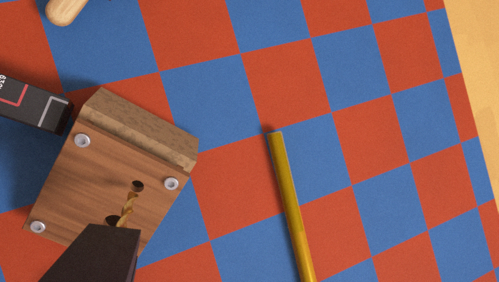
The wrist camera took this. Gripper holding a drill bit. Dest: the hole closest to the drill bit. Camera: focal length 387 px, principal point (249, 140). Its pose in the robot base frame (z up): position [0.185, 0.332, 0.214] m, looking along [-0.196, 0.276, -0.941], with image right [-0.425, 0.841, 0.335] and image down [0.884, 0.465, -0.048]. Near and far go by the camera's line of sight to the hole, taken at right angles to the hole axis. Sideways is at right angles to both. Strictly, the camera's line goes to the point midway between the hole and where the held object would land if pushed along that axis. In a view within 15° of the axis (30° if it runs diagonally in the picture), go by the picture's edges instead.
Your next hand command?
It's lined up and straight, so push it straight in.
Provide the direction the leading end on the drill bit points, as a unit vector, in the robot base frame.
[-0.49, 0.00, -0.87]
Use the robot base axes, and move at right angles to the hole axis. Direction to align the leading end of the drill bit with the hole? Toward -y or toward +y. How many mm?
0.0 mm
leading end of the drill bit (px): (133, 194)
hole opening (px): (136, 186)
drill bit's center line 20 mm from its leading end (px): (123, 223)
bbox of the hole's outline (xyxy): [129, 180, 143, 192]
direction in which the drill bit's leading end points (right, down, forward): [-0.08, -0.39, 0.92]
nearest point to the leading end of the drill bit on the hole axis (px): (134, 194)
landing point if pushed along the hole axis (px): (136, 186)
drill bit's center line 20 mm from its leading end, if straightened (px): (123, 223)
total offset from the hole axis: 0.1 mm
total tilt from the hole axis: 0°
